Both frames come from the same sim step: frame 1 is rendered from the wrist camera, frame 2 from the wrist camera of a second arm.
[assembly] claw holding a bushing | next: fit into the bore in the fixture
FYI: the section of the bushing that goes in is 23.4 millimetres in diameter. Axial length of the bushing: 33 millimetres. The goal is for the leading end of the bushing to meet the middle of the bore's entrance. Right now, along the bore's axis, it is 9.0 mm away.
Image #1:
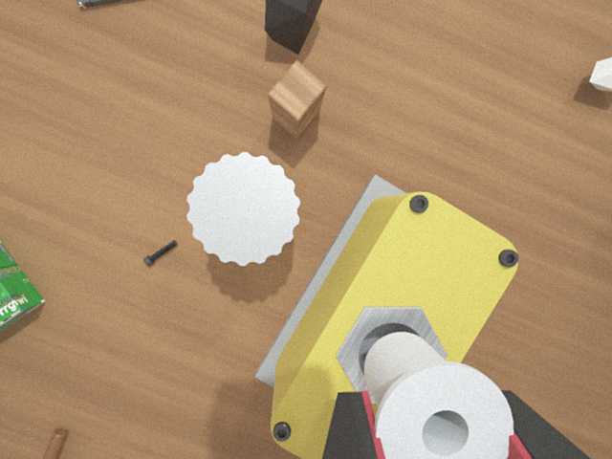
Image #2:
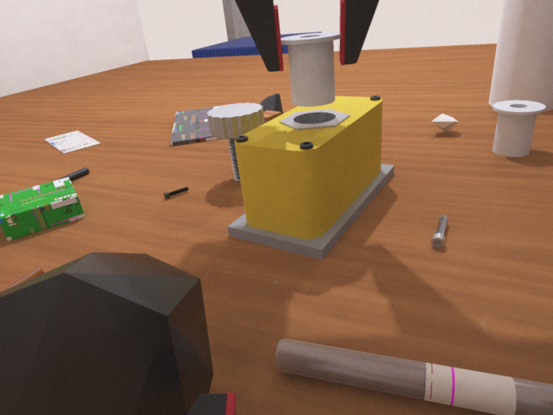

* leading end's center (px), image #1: (400, 368)
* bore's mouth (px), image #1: (392, 356)
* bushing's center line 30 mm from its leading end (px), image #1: (440, 425)
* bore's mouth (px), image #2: (314, 117)
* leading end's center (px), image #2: (313, 101)
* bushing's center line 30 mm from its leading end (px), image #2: (310, 42)
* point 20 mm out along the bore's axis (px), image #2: (312, 80)
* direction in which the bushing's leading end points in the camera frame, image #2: [0.10, 0.89, 0.46]
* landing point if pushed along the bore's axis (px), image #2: (314, 117)
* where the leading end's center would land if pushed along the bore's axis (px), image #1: (392, 356)
